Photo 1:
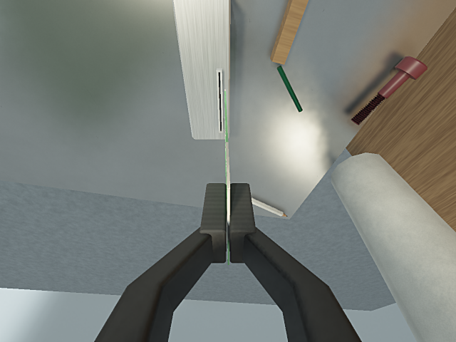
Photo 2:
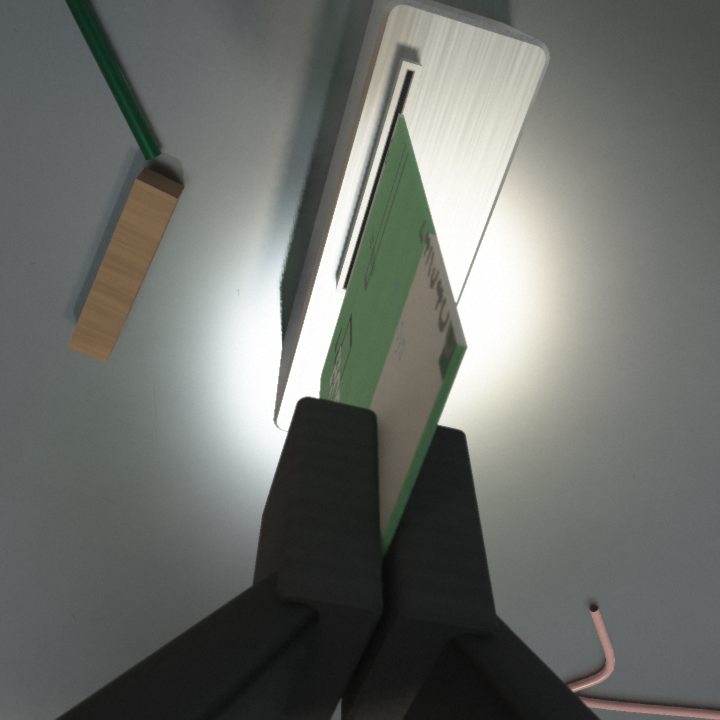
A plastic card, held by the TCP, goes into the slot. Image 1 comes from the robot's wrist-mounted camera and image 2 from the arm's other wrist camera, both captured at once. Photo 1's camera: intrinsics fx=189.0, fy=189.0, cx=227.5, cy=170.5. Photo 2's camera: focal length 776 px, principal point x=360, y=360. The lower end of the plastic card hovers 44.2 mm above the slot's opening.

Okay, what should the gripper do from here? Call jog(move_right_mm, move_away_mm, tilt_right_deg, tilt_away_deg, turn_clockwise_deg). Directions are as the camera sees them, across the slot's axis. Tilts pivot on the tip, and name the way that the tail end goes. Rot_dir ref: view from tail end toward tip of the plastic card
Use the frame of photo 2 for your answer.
jog(5.6, 0.3, 2, 0, 0)
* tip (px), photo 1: x=225, y=127
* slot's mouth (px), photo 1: x=220, y=105
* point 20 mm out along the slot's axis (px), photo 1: x=219, y=115
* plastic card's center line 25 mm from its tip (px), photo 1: x=226, y=147
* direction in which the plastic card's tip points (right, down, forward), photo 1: [-0.02, -0.66, 0.75]
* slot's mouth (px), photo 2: x=376, y=187
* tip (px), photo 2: x=358, y=255
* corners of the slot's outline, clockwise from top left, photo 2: x=406, y=74, x=412, y=76, x=349, y=286, x=344, y=285
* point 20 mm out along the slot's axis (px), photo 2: x=381, y=213
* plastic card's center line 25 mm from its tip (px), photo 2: x=359, y=312
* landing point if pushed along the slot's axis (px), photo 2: x=352, y=189
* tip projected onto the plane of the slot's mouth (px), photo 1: x=226, y=102

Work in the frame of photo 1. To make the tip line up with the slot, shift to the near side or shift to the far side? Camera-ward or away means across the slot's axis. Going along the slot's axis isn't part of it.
far side

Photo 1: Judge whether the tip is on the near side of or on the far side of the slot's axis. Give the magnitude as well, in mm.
2.3 mm to the near side

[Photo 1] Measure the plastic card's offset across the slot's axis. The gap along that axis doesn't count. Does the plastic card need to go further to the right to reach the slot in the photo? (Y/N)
N
